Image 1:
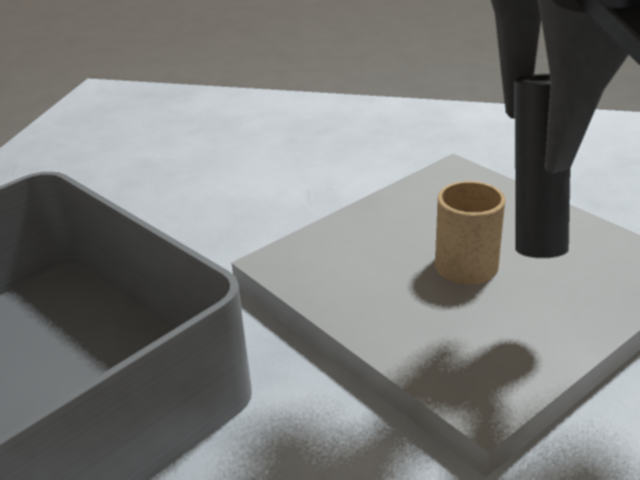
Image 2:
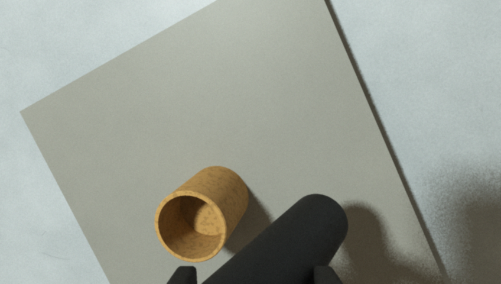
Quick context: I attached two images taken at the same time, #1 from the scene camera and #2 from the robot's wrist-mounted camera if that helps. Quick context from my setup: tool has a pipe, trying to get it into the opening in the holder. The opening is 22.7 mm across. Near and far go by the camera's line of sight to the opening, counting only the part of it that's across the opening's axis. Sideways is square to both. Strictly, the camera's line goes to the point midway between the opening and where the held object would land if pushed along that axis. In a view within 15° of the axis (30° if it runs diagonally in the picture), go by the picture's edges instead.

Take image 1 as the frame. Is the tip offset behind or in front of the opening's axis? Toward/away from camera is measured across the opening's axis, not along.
In front
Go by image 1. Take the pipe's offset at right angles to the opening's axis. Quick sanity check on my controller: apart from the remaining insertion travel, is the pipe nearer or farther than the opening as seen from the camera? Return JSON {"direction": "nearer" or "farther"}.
{"direction": "nearer"}
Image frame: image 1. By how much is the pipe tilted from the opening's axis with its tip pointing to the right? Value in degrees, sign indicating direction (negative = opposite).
5.6
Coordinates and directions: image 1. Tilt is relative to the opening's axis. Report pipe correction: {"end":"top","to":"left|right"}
{"end":"top","to":"right"}
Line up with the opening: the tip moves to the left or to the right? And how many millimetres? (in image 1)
Left, 26.5 mm
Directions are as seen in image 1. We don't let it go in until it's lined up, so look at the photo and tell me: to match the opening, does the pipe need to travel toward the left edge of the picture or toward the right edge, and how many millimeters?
Toward the left edge, 26.5 mm
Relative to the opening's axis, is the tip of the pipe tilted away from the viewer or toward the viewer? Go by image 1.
Toward
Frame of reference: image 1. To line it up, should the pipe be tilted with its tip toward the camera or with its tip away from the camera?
Tilt it 12.9° with its tip away from the camera.
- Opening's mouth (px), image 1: (471, 197)
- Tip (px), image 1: (541, 248)
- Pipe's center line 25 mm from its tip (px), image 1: (542, 178)
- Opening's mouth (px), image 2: (189, 227)
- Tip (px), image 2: (318, 222)
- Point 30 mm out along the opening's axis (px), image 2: (146, 274)
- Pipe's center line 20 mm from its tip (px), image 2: (296, 248)
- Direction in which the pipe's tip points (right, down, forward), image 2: [0.44, -0.17, 0.88]
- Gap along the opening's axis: 2.3 mm
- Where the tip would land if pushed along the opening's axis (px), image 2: (319, 219)
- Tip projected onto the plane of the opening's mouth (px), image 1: (541, 254)
